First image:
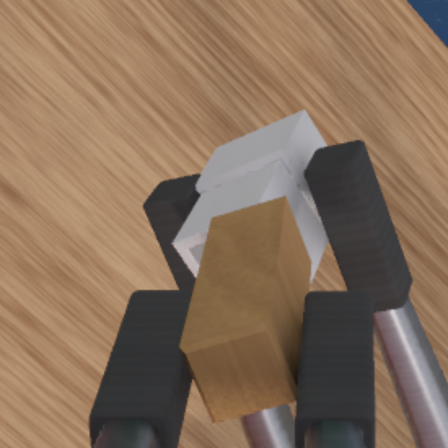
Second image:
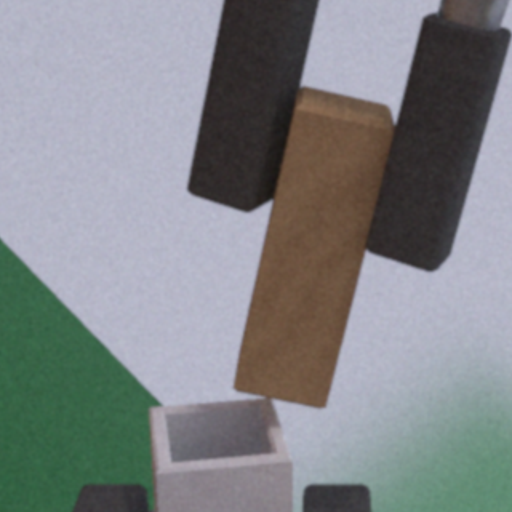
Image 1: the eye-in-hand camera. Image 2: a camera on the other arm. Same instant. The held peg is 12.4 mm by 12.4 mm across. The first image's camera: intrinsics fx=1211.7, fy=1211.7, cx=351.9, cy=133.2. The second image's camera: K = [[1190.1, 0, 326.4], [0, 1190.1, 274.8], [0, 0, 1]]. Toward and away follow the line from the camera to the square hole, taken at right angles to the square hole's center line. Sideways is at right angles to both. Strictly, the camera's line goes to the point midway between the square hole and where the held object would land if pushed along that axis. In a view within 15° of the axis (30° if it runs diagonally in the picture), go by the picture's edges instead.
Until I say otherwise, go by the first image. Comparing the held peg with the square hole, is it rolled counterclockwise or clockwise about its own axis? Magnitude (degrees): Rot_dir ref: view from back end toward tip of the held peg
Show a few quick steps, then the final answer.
Across its tip, its midline runs from [229, 247] to [295, 228]
Matched to the square hole, that would run from [232, 253] to [292, 223]
So it's rolled about 11° clockwise
Final answer: clockwise, 11 deg

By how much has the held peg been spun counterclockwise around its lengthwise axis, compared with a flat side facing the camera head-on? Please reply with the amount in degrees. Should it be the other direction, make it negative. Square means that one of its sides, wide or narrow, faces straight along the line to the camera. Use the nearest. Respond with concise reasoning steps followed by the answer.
Across its tip, its midline runs from [229, 247] to [295, 228]
Square to the camera, that would run from [227, 233] to [296, 243]
So it's rolled about 28° counterclockwise
Final answer: +28

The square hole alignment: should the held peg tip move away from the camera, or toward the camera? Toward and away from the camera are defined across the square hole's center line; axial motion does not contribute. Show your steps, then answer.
The first image: tip at [262, 238], square hole at [239, 268]
The second image: tip at [280, 382], square hole at [217, 431]
Let g be the gap along the axis, d the offset away from the first image's camera, and s the offset to the right in the first image
s ≈ 1.2 mm
In the first image it looks -5.9 mm out along the axis: 0.62 g + 0.78 d = -5.9
In the second image it looks 6.2 mm out along the axis: 0.87 g - 0.33 d - 0.37 s = 6.2
Solving: g = 3.7 mm, d = -10.5 mm
Final answer: away

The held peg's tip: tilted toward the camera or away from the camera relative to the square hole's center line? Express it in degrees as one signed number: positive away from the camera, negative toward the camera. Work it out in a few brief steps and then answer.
Tip at [262, 238]
30 mm back along its center line: [246, 339]
If it were straight, that would be at [205, 356]
The difference has a component of 29.0 px toward the camera
At about 5.55 px/mm, that's 29.0 / 5.55 = 5.2 mm
Its back end leans asin(5.2 / 30) = 10° that way, so its tip points away from the camera
Final answer: +10

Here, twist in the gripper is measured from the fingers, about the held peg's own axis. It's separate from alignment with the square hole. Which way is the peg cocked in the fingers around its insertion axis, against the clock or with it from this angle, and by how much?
Against the clock, 18°

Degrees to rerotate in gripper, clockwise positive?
+18°

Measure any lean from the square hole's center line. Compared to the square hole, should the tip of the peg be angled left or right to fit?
Right.

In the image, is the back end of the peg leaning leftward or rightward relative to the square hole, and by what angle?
Rightward, 8°

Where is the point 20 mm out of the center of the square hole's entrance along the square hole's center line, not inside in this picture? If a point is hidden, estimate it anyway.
[202, 342]

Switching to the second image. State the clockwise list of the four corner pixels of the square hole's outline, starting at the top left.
[164, 412], [260, 404], [274, 451], [171, 461]

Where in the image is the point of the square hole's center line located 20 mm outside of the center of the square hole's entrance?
[213, 290]

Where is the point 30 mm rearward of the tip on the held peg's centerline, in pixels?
[330, 172]

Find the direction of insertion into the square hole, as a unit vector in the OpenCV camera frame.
[-0.01, 0.93, 0.38]

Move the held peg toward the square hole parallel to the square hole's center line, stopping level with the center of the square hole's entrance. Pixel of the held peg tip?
[280, 406]

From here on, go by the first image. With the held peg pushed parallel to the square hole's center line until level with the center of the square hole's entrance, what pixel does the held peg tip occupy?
[268, 225]
